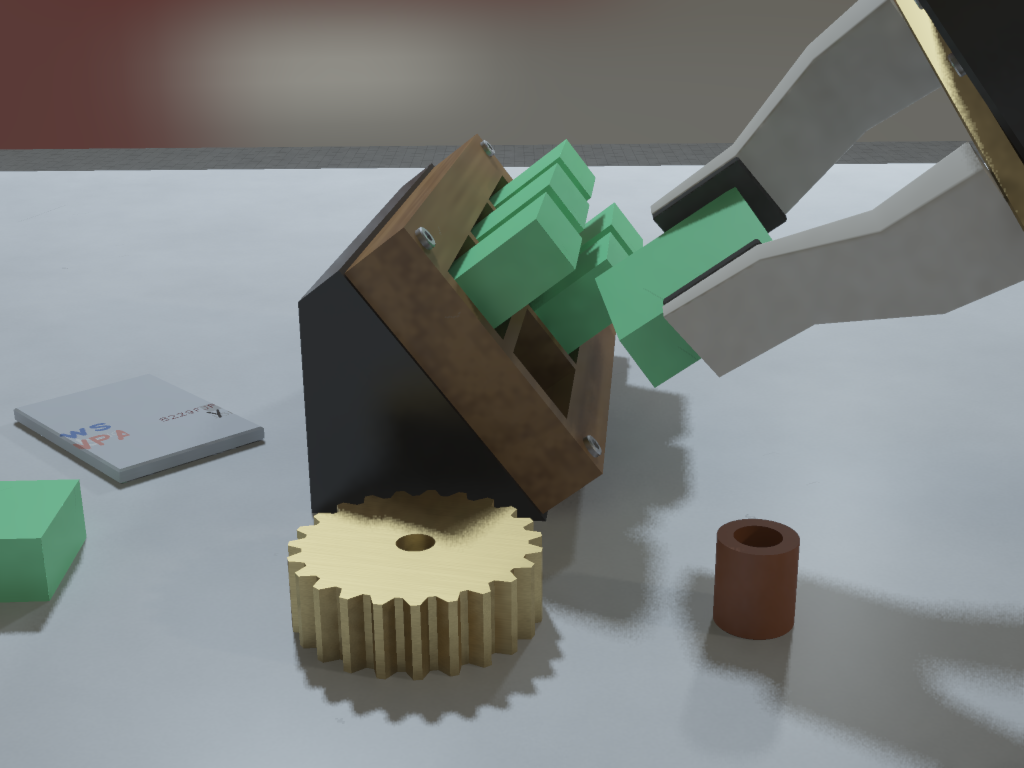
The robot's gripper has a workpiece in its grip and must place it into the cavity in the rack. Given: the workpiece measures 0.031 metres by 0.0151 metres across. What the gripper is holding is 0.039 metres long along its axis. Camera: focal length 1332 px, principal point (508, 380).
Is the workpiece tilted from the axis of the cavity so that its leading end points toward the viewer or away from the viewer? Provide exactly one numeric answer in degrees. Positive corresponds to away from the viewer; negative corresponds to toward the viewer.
-5
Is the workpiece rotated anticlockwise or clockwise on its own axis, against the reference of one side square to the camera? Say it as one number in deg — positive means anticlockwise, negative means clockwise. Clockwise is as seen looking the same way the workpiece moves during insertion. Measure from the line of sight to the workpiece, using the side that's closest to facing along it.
30
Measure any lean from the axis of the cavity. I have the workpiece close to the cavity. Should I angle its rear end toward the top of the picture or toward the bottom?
Top
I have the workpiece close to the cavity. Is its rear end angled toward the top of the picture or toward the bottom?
Bottom
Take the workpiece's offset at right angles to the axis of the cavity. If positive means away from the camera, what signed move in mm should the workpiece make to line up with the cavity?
+26 mm
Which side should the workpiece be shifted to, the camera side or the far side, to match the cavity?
The far side, 26 mm.
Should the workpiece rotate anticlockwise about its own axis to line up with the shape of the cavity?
no
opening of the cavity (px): (546, 361)
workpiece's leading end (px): (623, 331)
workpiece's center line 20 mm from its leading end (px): (698, 283)
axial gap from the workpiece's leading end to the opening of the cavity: 26 mm
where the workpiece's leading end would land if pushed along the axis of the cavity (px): (534, 394)
